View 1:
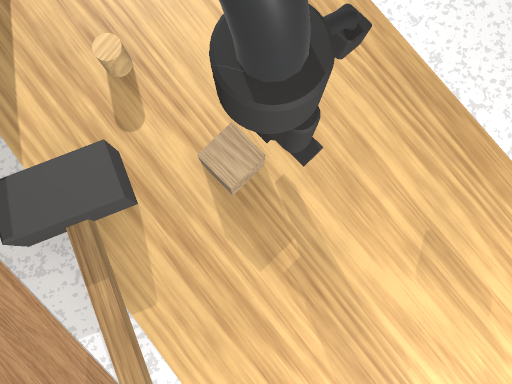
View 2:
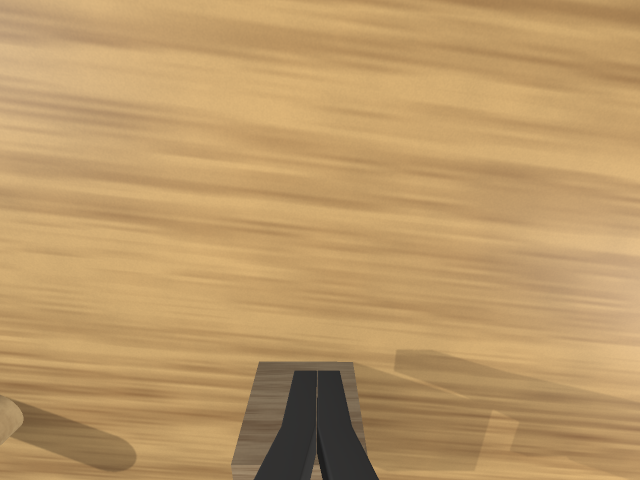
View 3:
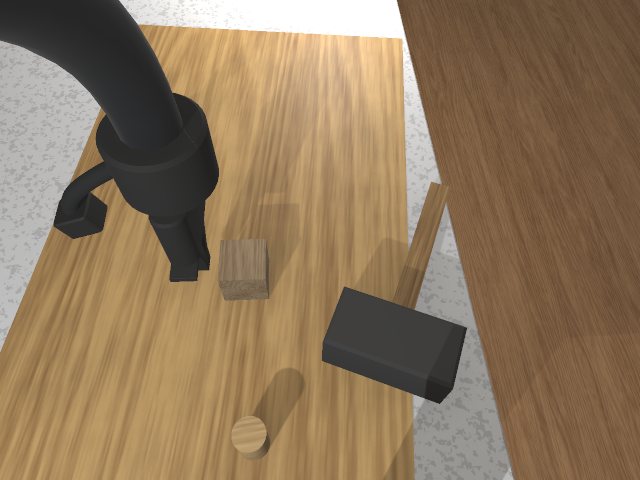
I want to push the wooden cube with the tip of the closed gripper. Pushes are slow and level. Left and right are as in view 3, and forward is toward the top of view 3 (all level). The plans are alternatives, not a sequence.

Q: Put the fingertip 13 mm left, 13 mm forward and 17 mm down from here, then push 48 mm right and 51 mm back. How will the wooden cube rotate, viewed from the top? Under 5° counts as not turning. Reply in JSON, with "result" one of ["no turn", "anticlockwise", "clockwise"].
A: {"result": "anticlockwise"}

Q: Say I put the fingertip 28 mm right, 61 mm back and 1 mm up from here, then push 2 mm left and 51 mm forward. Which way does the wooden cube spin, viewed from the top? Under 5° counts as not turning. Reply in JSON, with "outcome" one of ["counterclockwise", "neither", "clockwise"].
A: {"outcome": "clockwise"}

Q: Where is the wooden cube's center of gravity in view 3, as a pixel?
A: (245, 270)

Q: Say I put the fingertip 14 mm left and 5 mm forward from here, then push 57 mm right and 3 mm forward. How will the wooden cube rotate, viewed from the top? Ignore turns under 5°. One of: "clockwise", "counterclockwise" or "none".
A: clockwise

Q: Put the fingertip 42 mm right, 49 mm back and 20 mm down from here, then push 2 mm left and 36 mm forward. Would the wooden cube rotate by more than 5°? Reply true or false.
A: false

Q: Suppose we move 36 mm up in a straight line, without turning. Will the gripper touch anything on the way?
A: No.

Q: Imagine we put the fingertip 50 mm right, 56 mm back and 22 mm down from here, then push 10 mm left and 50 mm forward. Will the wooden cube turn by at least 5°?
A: No

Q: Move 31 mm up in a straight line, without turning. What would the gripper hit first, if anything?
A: Nothing

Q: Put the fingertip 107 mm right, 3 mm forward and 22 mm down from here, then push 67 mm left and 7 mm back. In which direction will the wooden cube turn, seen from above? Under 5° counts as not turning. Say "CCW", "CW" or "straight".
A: straight

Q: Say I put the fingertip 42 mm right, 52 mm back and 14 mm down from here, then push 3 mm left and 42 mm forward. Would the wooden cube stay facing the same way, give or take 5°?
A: Yes

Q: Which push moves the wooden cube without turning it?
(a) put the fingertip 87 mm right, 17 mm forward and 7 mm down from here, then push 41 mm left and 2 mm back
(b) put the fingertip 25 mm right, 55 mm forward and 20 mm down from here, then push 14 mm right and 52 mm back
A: (b)

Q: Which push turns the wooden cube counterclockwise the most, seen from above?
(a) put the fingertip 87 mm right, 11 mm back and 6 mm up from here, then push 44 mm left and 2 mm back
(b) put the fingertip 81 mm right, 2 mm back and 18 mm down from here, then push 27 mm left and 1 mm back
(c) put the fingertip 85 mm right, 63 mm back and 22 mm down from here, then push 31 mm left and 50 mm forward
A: (c)
